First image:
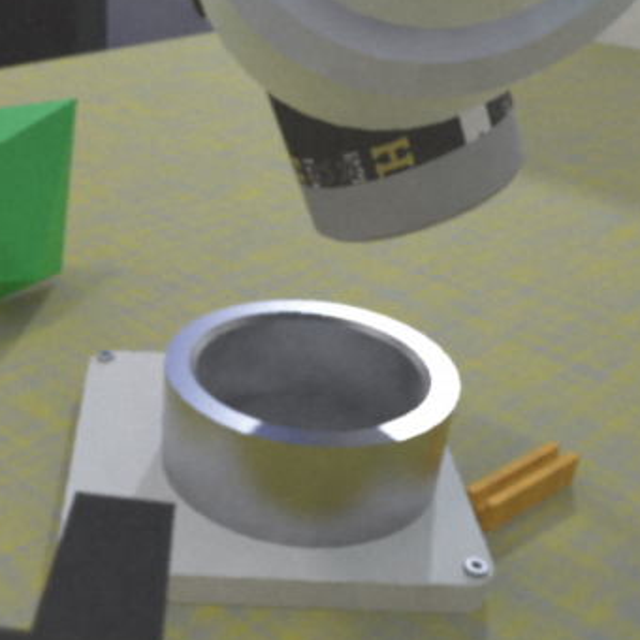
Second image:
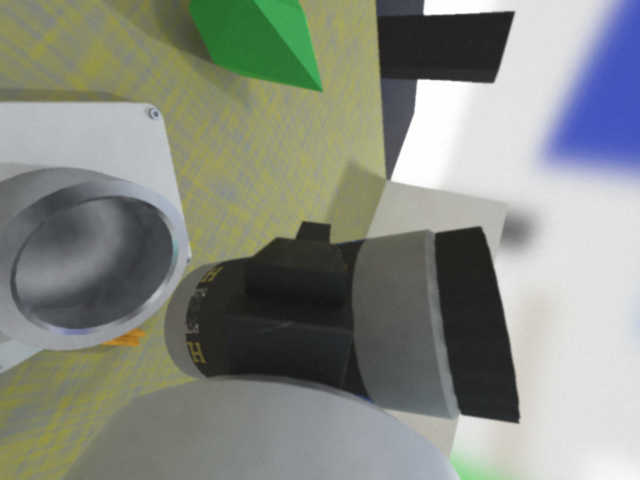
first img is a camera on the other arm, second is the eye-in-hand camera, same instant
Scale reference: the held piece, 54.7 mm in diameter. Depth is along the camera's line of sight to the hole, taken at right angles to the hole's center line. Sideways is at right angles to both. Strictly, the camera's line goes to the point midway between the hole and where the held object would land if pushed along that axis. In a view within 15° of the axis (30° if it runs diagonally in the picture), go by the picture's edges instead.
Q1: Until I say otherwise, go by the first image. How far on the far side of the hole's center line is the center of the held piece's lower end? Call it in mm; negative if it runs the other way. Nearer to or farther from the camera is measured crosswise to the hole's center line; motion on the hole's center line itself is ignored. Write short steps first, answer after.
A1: The first image: leading end at (417, 195), hole at (309, 365)
The second image: leading end at (216, 317), hole at (115, 265)
Let g be the gap along the axis, d the offset away from the first image's camera, and s the offset to the right in the first image
s ≈ 21.1 mm
In the first image it looks 46.7 mm out along the axis: 0.87 g + 0.48 d - 0.02 s = 46.7
In the second image it looks 0.0 mm across the axis (down is positive): -0.71 d + 0.7 s = 0.0
Solving: g = 42.7 mm, d = 20.8 mm
Answer: 20.8
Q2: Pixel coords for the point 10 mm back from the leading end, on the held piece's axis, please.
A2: (406, 160)
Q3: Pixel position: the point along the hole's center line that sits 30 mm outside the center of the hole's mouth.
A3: (322, 262)
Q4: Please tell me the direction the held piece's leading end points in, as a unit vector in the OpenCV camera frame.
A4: [0.39, 0.81, 0.43]
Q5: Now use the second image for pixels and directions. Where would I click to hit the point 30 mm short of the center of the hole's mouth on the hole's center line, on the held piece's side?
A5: (158, 287)
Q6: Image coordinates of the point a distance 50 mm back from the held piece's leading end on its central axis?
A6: (300, 316)
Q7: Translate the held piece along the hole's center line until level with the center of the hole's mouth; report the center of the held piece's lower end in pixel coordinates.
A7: (159, 288)
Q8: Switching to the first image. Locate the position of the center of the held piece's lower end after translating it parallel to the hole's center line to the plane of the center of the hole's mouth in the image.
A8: (391, 340)
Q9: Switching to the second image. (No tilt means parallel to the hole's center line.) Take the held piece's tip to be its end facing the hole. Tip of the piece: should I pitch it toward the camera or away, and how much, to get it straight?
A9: Toward, 19°
